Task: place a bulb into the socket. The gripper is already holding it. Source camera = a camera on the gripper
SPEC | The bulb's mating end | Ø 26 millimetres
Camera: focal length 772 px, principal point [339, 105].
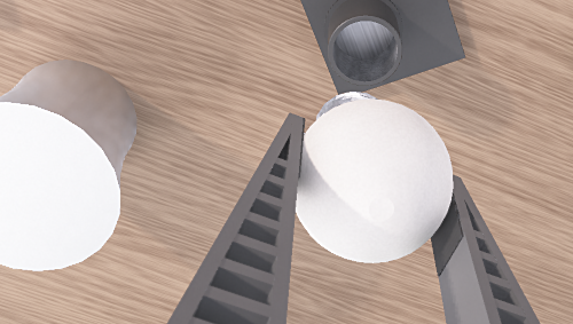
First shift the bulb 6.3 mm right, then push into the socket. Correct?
Not yet. Tilt the bulb's rear end 5.0 deg left and 11.5 deg farther from the camera, pivoting on its leading end. Then make that move, and slide it straight in.
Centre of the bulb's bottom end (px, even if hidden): [352, 128]
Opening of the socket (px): [365, 51]
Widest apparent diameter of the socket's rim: 65 px
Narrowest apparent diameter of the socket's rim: 60 px
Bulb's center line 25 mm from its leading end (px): [360, 149]
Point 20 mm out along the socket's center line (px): [366, 70]
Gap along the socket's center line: 70.4 mm
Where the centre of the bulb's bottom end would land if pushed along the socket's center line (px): [349, 51]
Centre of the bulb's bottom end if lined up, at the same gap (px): [371, 128]
